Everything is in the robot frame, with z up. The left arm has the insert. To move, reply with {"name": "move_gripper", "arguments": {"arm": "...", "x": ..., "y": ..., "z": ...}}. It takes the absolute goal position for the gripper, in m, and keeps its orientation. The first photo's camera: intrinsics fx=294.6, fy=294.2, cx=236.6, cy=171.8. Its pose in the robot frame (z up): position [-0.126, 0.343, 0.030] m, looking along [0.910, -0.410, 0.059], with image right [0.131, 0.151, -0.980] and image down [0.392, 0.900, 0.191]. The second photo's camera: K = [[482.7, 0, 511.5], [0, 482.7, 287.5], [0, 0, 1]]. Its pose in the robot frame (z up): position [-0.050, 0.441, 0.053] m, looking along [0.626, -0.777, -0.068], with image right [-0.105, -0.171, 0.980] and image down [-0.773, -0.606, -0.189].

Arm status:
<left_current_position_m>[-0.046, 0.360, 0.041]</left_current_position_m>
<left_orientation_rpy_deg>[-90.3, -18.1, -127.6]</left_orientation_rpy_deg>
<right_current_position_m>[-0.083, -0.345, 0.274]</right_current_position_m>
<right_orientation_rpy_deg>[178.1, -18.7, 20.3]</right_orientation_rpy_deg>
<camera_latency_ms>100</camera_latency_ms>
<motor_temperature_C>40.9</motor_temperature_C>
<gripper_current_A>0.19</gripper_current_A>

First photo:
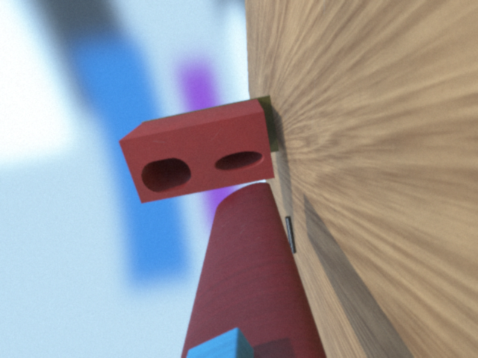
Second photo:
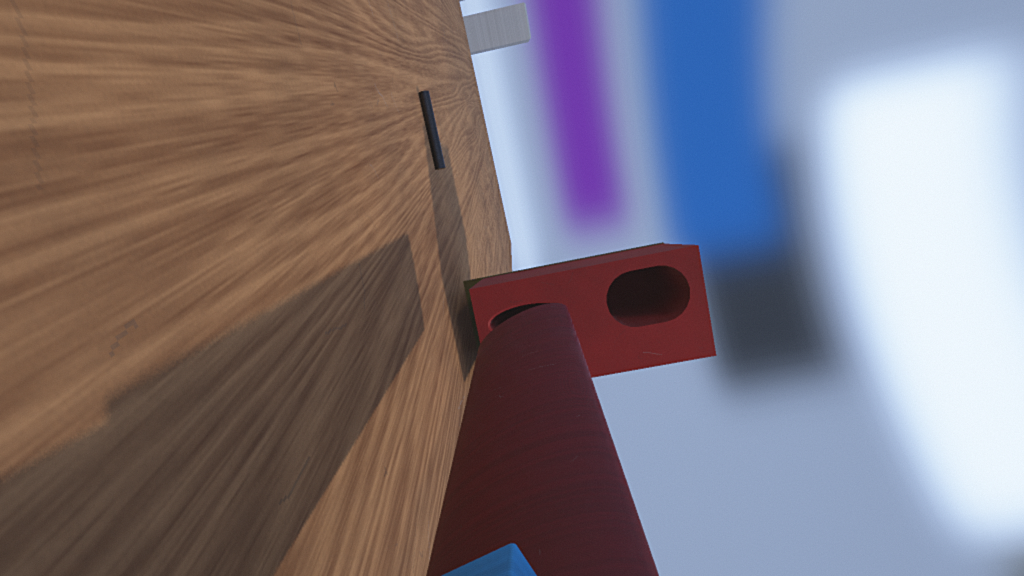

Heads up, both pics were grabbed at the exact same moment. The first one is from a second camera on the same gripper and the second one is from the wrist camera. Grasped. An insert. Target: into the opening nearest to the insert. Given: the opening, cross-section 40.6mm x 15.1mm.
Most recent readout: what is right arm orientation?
[178.1, -18.7, 20.3]
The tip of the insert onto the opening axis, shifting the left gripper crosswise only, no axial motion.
{"name": "move_gripper", "arguments": {"arm": "left", "x": -0.050, "y": 0.356, "z": 0.041}}
